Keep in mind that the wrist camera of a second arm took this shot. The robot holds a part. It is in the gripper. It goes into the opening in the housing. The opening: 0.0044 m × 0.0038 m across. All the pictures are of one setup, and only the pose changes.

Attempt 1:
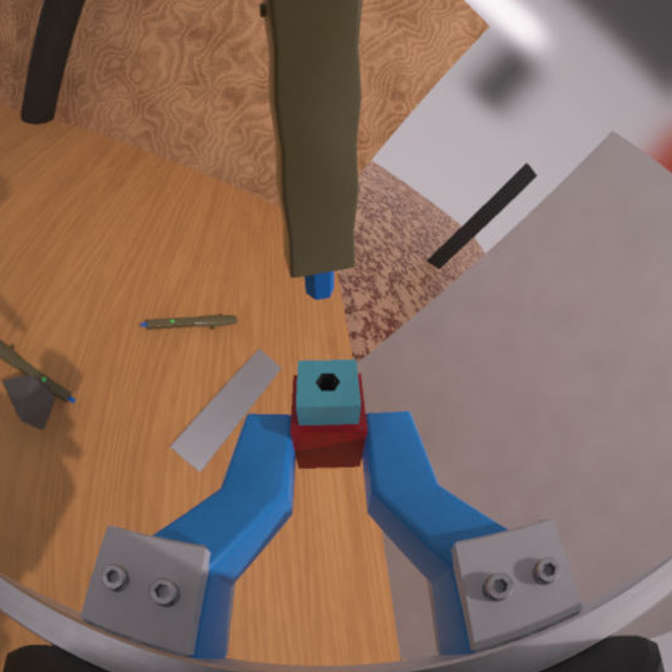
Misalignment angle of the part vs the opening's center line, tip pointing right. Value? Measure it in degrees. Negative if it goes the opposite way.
0
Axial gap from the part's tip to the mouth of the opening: 19.2 mm

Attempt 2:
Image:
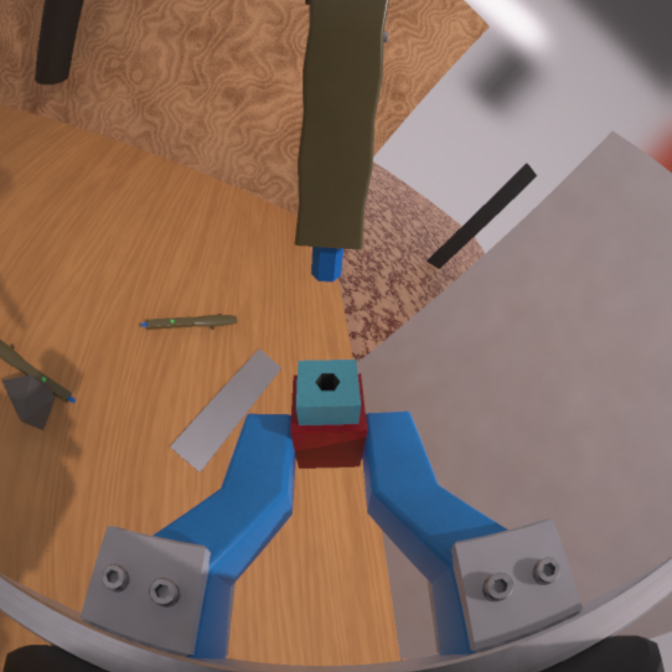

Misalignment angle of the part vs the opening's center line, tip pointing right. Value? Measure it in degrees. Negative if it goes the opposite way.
-5
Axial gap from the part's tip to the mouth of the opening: 21.4 mm

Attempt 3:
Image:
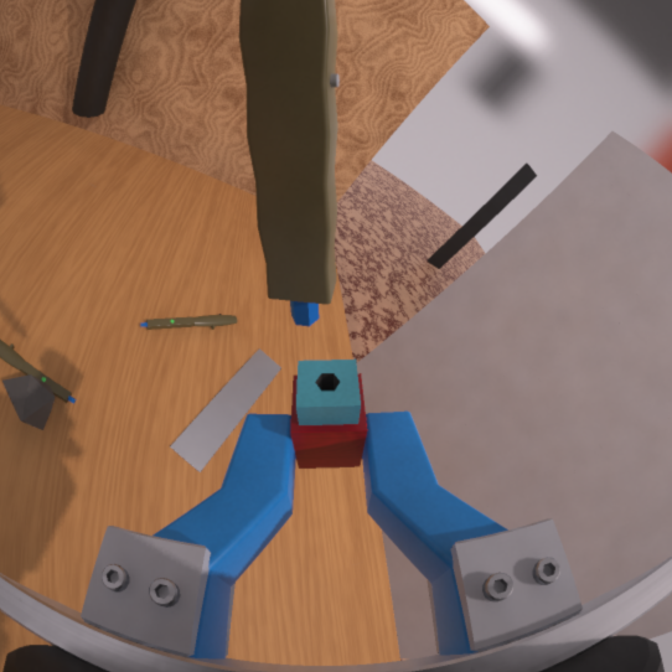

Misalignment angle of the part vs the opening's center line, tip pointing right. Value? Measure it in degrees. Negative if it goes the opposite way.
0
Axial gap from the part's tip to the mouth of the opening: 15.7 mm

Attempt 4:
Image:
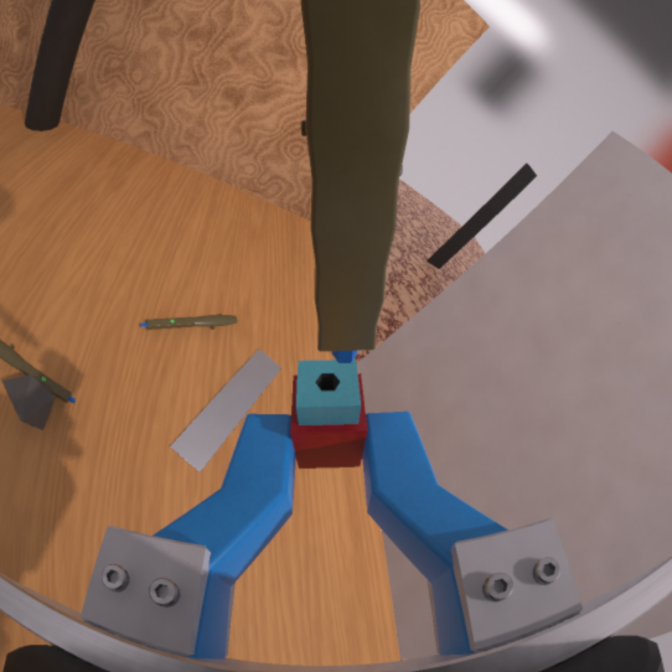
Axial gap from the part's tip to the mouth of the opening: 8.2 mm

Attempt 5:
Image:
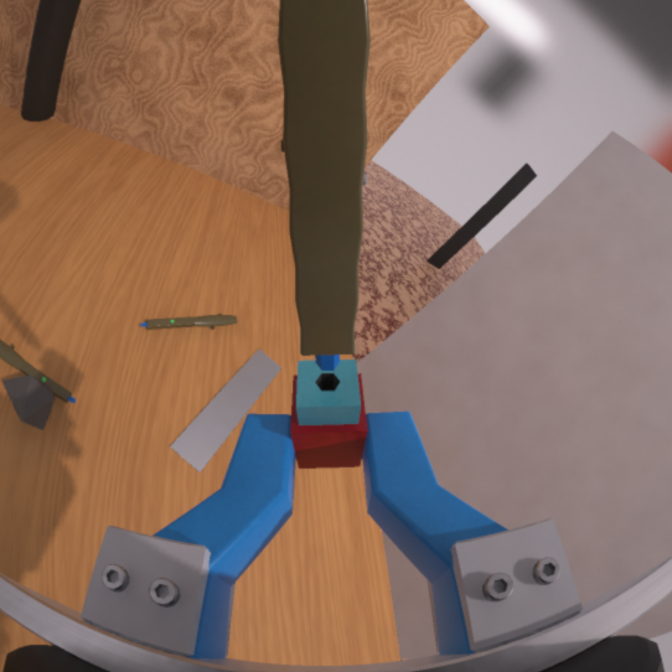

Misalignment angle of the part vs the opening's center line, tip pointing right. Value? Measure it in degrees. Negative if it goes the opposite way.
0
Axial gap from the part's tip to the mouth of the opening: 5.2 mm

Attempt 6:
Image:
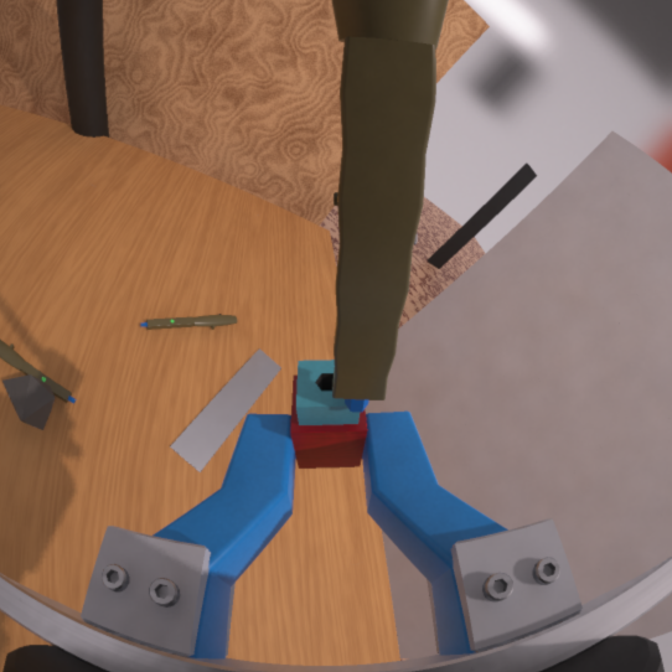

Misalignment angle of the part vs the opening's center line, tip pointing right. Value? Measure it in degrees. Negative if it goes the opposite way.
-1
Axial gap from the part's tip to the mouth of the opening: 0.2 mm

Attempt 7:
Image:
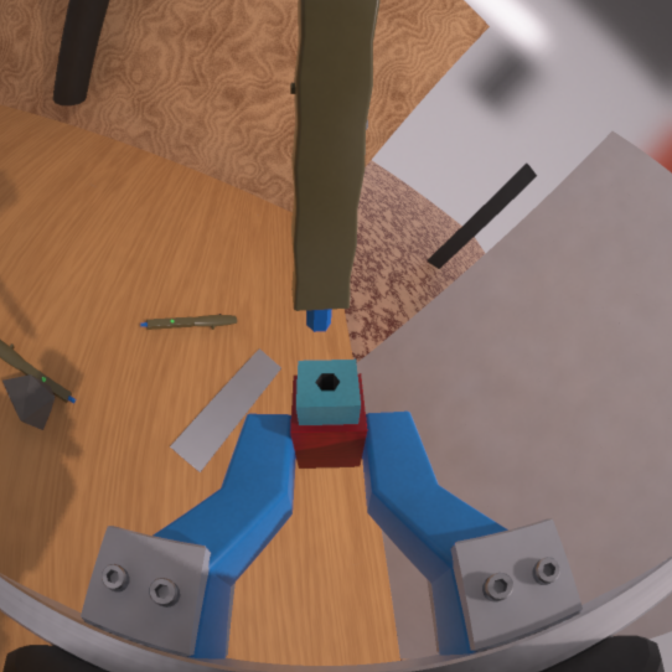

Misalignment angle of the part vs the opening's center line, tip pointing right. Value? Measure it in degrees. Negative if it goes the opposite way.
-4
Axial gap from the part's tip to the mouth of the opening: 10.8 mm
